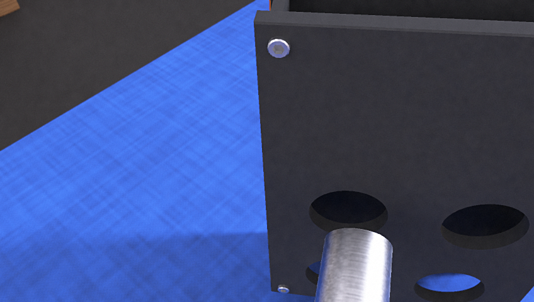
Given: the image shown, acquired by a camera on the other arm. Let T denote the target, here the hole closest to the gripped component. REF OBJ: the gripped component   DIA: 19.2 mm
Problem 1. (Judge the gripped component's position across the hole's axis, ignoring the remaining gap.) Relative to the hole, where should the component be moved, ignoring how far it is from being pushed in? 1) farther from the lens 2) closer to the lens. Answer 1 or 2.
1

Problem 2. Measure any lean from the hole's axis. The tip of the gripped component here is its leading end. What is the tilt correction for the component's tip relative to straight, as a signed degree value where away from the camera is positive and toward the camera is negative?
+5°

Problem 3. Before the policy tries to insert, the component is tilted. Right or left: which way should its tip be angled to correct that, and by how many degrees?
Left, 5 degrees

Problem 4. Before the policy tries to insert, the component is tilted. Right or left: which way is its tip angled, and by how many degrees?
Right, 5 degrees

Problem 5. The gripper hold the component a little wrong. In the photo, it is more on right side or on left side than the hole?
Right side

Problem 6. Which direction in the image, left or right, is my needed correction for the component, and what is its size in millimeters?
Left, 3 mm
